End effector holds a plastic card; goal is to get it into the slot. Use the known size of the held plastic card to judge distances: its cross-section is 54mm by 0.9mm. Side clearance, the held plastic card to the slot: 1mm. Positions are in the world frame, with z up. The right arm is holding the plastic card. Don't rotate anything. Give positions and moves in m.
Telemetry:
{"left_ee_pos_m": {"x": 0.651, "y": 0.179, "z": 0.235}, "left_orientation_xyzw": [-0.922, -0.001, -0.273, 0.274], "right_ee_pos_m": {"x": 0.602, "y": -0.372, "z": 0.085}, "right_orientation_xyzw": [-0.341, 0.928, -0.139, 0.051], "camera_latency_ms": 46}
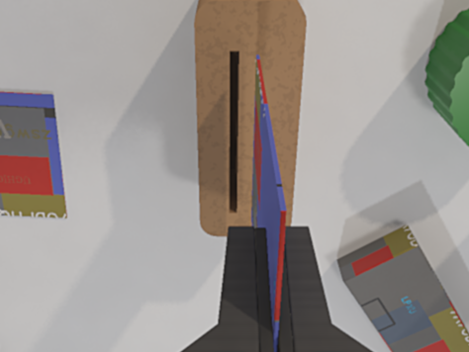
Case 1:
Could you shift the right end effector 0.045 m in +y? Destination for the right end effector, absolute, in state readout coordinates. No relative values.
{"x": 0.602, "y": -0.327, "z": 0.085}
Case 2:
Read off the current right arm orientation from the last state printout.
[-0.341, 0.928, -0.139, 0.051]
